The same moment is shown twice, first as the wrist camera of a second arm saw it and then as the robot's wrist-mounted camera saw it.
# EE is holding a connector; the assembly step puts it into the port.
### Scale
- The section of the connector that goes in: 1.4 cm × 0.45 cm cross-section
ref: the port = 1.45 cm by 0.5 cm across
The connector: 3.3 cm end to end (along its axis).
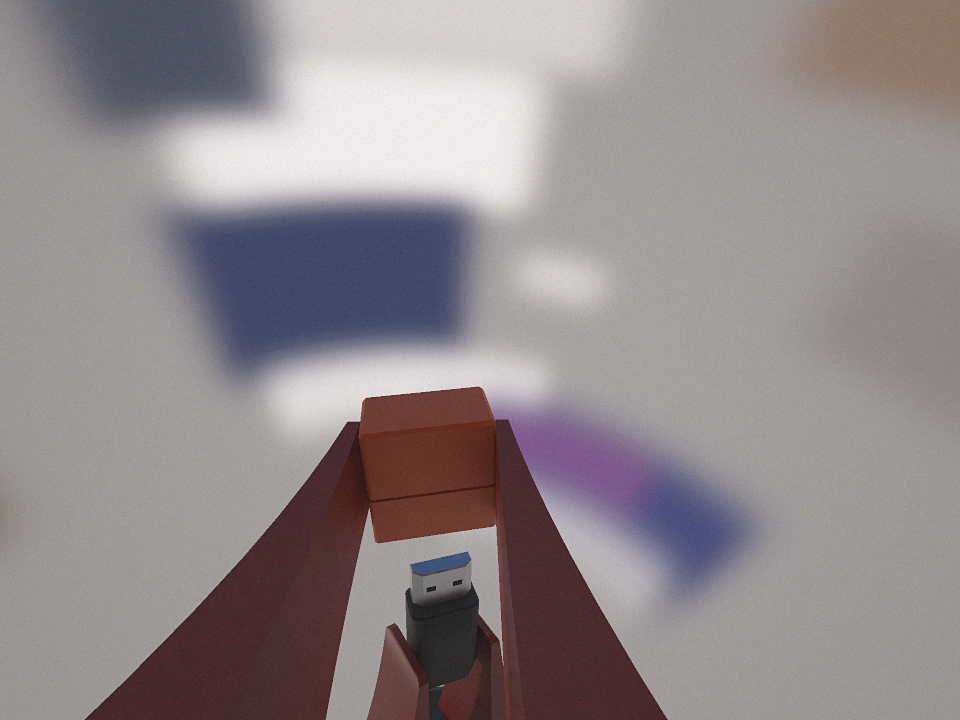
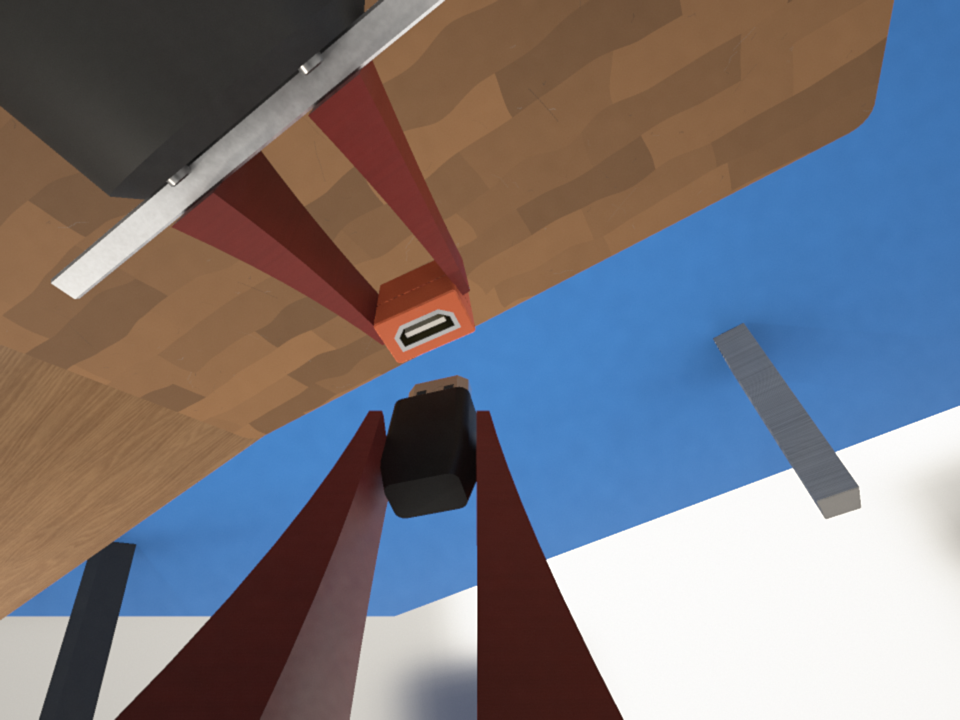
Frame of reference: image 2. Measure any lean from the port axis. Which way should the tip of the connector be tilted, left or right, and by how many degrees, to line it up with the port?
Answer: Left, 5.9 degrees
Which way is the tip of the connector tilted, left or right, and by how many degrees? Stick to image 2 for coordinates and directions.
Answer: Right, 5.9 degrees
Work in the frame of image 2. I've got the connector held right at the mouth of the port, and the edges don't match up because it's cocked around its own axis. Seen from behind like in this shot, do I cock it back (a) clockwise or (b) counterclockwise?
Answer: b
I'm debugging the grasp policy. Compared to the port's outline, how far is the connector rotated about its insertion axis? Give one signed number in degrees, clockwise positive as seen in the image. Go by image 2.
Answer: 9.3°
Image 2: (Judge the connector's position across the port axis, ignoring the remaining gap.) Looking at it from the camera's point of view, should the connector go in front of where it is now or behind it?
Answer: front
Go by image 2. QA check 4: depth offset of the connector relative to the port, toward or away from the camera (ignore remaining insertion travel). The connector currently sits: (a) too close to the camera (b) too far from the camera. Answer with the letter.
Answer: b
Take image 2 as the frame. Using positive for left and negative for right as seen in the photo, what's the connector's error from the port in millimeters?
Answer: -3 mm
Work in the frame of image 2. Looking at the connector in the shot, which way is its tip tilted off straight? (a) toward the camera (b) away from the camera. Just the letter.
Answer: b
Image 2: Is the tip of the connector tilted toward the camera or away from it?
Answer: away
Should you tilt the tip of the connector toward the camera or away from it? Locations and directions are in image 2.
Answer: toward
